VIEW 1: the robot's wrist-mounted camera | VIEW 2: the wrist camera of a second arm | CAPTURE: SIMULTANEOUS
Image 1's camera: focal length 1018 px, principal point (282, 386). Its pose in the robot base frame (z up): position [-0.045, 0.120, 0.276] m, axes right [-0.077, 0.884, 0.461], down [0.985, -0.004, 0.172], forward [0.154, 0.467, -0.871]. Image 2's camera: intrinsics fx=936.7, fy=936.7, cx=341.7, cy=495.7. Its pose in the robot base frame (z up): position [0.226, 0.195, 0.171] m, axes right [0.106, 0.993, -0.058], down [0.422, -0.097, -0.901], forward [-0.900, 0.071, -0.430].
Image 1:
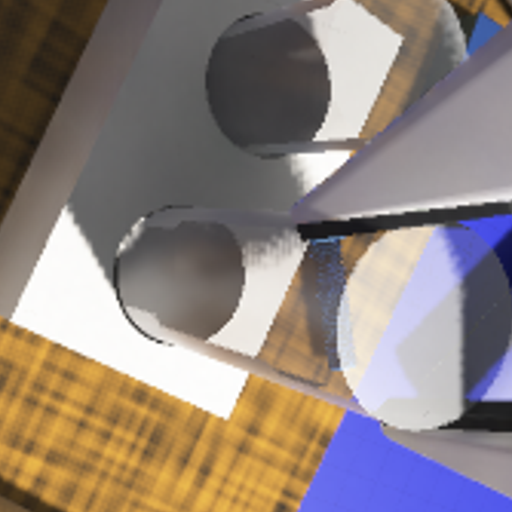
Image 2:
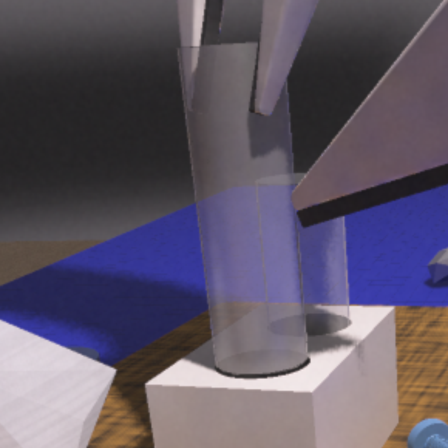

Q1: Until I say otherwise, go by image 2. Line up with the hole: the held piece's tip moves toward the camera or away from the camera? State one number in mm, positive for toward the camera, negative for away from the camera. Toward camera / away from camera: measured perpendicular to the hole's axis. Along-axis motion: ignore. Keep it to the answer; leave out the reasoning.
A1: 0
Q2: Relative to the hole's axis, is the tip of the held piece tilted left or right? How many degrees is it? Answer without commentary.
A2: 0°
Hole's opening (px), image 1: (181, 276)
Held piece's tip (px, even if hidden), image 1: (181, 275)
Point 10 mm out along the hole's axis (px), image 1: (201, 280)
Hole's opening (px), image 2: (262, 363)
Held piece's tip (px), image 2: (262, 362)
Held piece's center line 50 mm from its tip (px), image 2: (244, 180)
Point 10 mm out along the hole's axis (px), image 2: (259, 329)
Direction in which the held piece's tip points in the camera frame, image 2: [0.06, 0.90, 0.43]
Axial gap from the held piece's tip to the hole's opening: 0 mm
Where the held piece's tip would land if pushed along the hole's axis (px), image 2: (262, 363)
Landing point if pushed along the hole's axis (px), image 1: (180, 275)
